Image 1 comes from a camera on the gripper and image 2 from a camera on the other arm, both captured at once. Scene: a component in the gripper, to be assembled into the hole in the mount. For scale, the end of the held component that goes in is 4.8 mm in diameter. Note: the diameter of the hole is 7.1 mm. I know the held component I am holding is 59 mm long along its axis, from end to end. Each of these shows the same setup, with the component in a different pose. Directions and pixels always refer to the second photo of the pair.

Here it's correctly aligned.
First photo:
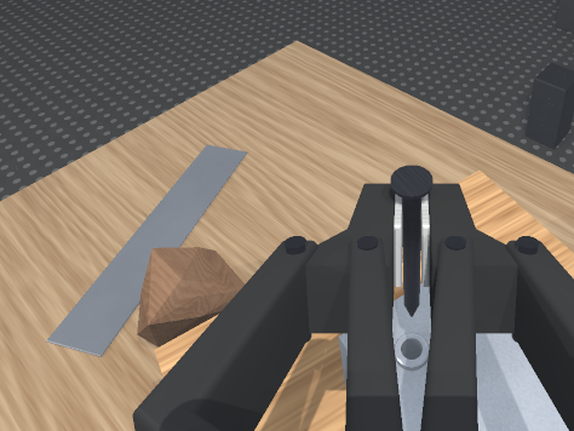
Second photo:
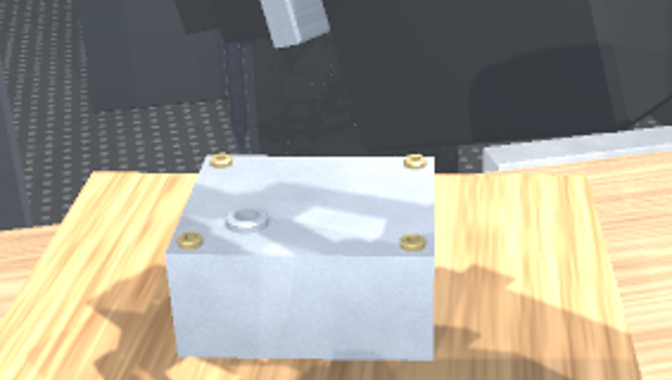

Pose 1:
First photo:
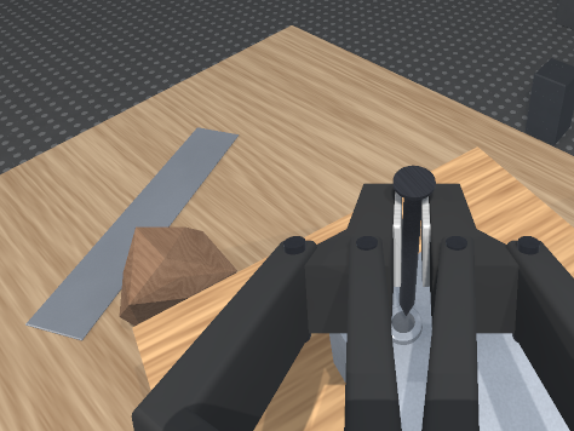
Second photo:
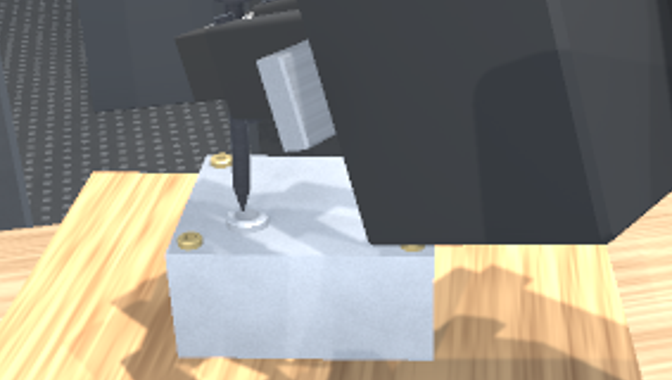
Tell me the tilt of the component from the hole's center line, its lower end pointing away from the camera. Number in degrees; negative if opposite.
-1
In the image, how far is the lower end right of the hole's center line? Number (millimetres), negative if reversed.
-1.0
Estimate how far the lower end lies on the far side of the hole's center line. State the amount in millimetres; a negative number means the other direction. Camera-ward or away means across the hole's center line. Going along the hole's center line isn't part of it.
2.1
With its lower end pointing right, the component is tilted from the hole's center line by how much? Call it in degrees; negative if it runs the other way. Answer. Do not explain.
-2
